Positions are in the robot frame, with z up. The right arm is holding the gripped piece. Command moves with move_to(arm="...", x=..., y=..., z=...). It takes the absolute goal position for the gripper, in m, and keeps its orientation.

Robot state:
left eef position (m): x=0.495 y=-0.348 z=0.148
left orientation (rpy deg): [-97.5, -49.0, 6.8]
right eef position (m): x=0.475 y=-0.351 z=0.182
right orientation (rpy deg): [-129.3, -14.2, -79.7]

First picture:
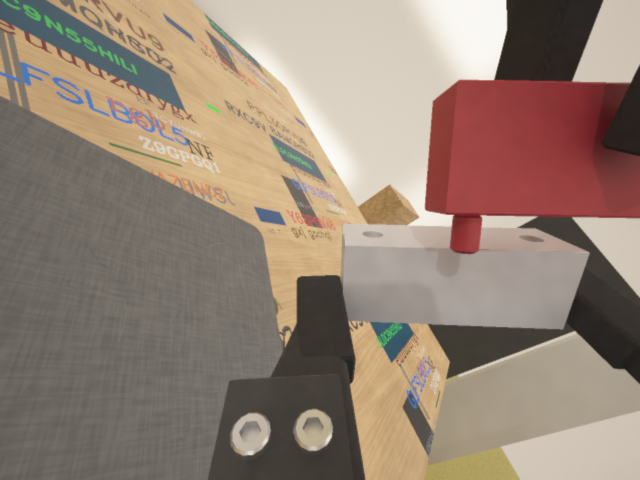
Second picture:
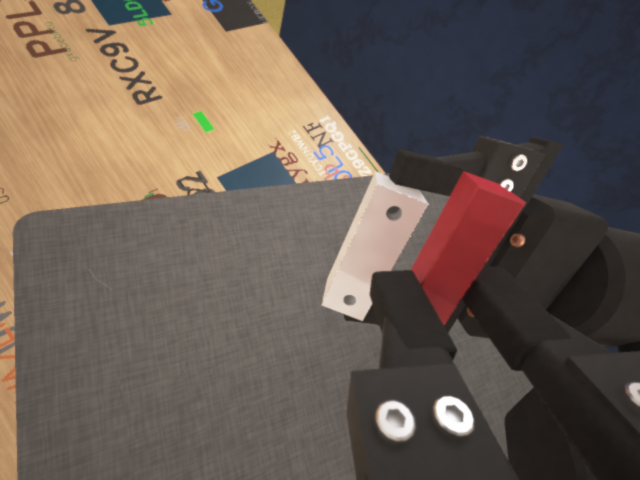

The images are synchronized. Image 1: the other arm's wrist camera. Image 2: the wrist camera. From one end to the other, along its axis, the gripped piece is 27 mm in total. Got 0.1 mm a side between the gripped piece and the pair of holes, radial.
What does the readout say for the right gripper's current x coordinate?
0.475 m
